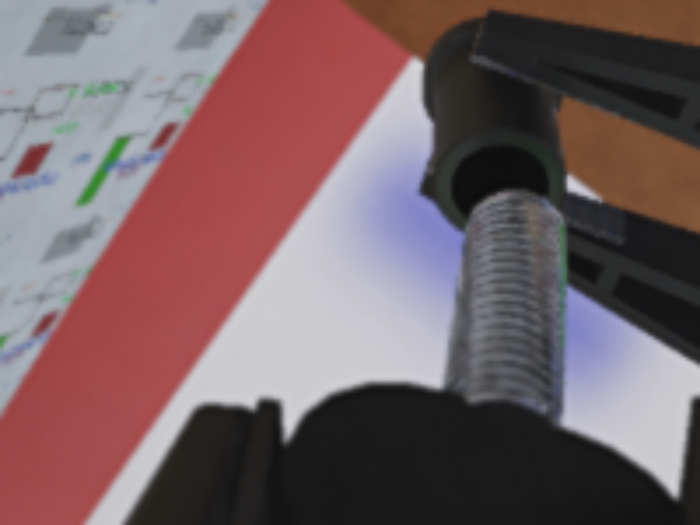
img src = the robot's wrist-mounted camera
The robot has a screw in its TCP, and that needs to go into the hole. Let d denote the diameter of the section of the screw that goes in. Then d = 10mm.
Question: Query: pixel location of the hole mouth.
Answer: (500, 187)
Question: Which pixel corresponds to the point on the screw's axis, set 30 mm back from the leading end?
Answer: (498, 442)
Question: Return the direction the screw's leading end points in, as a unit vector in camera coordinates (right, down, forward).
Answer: [0.09, -0.46, 0.88]
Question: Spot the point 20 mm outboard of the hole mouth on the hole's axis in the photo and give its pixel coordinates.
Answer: (508, 300)
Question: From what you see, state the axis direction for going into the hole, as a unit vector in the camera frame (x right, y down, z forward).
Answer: [0.00, -0.47, 0.88]
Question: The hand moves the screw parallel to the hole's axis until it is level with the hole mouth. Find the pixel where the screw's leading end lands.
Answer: (510, 169)
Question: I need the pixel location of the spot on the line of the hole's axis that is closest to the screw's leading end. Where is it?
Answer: (504, 250)
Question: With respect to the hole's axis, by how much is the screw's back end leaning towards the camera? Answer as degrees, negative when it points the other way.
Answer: 1
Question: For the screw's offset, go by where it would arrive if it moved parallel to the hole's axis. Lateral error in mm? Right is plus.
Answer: 1.2 mm
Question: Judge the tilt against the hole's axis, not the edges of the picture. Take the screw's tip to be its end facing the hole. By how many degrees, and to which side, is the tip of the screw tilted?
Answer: 5° to the right
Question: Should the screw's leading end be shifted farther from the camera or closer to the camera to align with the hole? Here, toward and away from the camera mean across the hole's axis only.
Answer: farther
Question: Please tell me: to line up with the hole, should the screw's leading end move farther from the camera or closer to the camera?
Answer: farther
